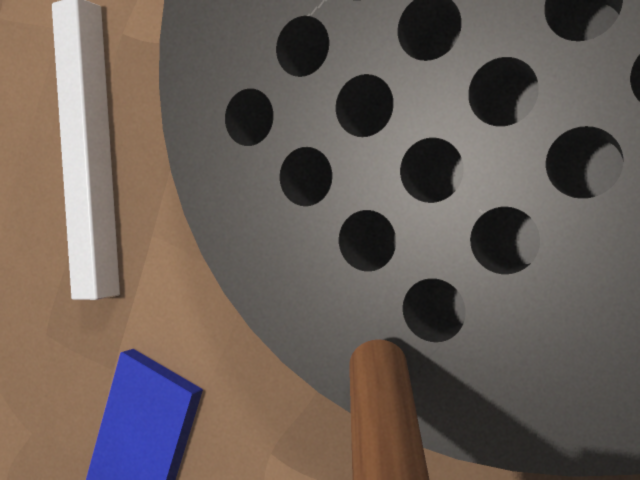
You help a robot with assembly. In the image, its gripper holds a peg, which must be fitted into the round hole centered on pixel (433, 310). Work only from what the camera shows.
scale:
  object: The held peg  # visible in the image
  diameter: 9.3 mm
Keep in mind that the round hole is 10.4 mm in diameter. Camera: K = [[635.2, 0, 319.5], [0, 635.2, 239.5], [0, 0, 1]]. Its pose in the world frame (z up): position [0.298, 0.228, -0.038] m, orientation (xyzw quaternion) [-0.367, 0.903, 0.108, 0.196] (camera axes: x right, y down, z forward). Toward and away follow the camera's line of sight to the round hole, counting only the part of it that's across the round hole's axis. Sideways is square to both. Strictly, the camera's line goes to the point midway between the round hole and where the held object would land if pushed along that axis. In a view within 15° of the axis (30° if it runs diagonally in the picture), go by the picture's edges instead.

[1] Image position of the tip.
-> (378, 365)
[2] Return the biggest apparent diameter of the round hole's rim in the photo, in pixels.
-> 66
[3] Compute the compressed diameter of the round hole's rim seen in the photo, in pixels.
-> 61
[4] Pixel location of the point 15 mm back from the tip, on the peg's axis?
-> (384, 420)
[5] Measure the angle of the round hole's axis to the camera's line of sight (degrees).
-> 18.0
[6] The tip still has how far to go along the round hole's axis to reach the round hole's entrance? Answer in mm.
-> 3 mm
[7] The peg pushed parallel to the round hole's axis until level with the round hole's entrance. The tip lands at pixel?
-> (384, 360)
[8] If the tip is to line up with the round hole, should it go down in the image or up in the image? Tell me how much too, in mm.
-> 3 mm up
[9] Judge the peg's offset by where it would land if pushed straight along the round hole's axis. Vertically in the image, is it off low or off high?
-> Low
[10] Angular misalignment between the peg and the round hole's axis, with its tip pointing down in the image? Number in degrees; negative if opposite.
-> -26.6
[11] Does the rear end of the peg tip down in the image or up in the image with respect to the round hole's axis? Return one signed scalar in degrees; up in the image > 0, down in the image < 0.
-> -26.6
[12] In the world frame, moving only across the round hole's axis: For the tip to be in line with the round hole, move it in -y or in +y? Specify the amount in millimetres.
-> 12 mm -y
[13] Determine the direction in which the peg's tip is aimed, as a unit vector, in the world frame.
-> [0.47, 0.07, -0.88]
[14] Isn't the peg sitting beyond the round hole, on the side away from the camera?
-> Yes
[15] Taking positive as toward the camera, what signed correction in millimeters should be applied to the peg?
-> +12 mm
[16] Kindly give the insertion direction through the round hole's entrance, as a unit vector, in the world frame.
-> [0.00, 0.00, -1.00]
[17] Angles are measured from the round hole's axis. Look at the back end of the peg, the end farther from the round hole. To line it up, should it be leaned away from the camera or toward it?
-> Away
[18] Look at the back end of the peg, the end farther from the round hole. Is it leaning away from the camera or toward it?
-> Toward it
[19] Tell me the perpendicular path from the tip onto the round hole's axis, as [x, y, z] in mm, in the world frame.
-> [0.3, -12.2, 0.0]
